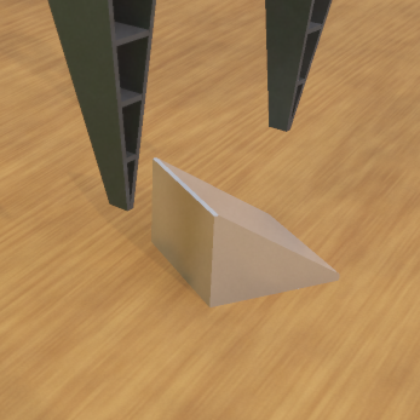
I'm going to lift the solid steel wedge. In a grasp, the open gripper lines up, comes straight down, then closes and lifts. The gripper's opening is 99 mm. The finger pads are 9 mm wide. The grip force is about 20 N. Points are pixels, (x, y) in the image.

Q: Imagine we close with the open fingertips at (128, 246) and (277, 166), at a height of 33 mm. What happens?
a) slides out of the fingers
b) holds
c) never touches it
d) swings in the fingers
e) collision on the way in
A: a
